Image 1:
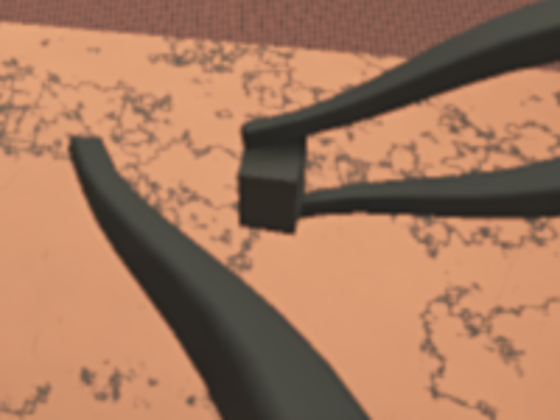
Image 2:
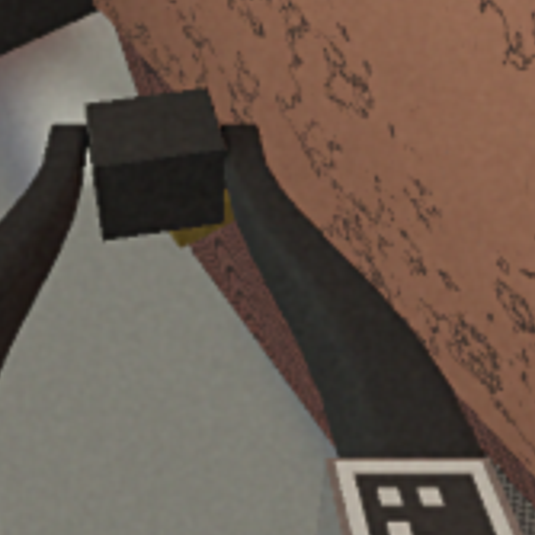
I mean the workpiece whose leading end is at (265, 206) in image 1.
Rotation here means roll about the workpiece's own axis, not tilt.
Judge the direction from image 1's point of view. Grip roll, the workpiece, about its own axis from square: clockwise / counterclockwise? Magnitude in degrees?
clockwise, 9.5 deg
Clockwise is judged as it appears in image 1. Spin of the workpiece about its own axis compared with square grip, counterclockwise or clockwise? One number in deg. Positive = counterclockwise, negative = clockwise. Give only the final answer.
-9.5
